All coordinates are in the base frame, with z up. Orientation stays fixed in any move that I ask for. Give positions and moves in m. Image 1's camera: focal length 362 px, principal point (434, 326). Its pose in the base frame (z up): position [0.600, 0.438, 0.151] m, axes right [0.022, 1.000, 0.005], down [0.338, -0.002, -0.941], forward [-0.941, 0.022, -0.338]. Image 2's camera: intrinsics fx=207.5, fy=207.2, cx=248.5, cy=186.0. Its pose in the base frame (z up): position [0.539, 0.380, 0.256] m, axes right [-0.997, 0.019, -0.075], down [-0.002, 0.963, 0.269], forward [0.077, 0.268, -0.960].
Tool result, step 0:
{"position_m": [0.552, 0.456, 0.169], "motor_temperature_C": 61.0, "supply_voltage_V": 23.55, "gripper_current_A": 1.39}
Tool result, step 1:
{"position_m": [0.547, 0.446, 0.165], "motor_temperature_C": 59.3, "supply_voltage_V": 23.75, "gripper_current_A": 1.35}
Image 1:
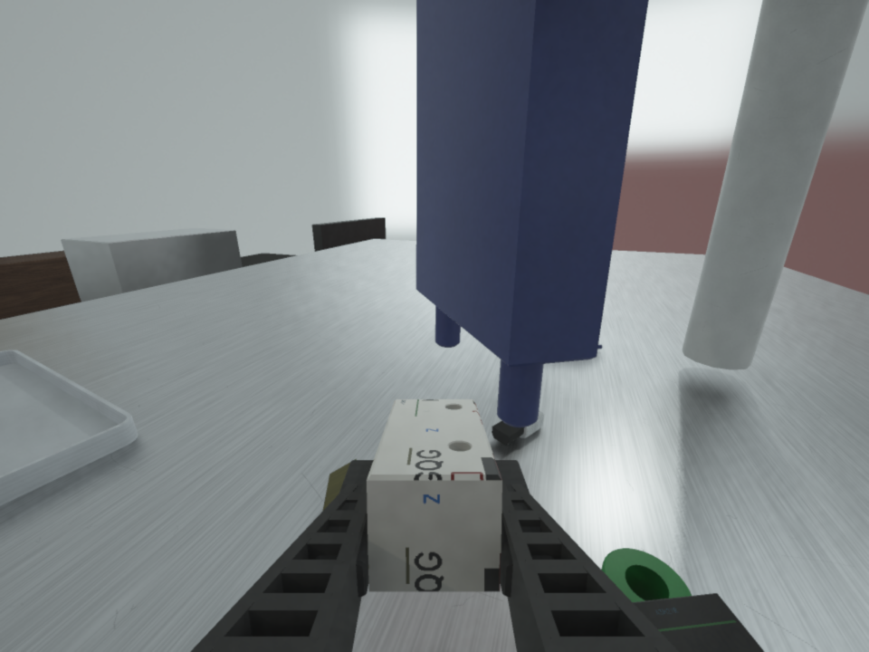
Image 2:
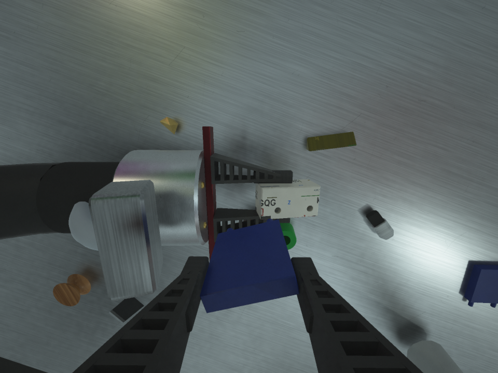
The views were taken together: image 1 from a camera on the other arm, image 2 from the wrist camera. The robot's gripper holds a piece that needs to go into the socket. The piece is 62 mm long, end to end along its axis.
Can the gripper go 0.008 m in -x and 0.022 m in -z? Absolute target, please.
[0.539, 0.446, 0.143]
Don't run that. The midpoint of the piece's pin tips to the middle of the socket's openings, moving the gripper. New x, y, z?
[0.512, 0.447, 0.132]
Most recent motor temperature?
59.3 C
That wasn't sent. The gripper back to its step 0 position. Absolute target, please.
[0.552, 0.456, 0.169]
